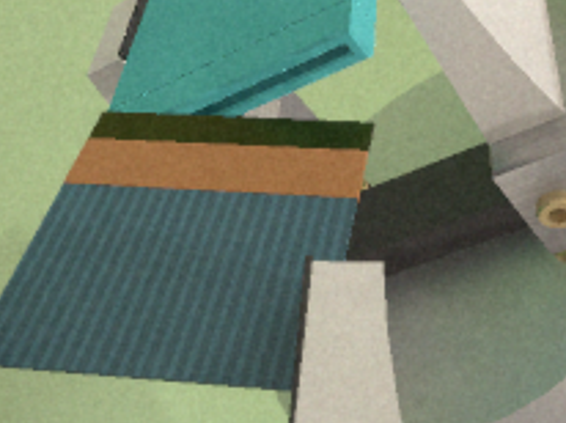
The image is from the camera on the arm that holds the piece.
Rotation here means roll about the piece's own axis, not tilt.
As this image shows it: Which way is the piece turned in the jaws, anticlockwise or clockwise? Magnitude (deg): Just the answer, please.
5 degrees anticlockwise
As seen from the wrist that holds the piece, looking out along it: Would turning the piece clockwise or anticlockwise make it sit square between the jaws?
Clockwise
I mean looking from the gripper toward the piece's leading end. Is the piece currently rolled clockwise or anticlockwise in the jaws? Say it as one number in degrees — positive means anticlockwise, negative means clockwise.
5
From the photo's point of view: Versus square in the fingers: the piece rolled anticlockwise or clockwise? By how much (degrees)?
5 degrees anticlockwise
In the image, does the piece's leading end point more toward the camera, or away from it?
Away
